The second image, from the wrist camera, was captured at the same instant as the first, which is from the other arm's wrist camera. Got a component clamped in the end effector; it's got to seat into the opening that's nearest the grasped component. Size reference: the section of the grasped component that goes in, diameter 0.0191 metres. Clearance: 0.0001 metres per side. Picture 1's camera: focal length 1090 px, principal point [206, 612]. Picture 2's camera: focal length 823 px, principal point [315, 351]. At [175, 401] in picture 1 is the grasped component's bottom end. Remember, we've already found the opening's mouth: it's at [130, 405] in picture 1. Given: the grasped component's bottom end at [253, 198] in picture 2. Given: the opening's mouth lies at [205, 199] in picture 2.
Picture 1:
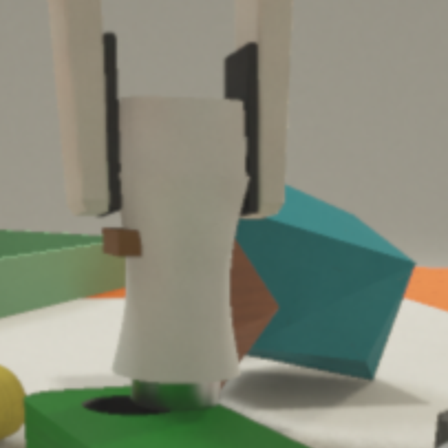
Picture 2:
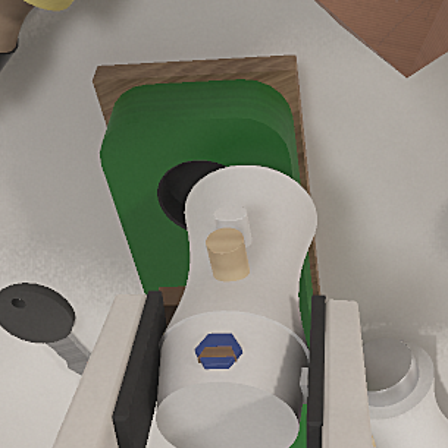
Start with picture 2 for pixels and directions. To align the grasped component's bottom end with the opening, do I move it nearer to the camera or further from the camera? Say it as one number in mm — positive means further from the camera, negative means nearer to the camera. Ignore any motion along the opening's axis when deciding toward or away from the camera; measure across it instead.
2.5

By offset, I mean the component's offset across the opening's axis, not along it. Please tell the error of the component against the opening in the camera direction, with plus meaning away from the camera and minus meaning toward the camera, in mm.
-2.5 mm

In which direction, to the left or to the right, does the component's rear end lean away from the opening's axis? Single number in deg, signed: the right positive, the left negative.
0

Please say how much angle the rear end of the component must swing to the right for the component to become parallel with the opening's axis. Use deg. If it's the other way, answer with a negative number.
0

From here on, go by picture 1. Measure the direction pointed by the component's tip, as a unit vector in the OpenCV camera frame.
[-0.03, 0.92, 0.39]

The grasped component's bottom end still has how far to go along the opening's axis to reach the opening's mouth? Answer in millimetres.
0.1 mm

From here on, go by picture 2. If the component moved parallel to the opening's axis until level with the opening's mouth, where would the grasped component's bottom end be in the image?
[253, 197]

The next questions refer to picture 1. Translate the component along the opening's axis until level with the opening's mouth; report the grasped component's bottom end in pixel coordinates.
[175, 402]

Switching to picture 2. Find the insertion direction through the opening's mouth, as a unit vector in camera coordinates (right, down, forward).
[0.03, -0.77, 0.64]

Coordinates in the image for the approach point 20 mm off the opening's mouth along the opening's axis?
[194, 264]
